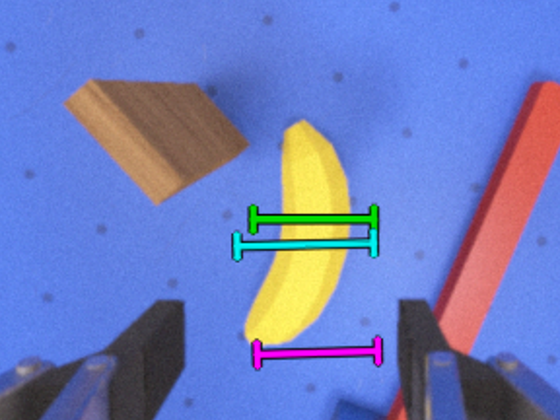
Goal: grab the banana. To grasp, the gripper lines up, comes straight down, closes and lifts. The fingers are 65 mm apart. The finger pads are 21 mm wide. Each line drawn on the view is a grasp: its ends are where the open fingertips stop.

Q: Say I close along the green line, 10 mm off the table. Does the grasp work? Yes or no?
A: Yes
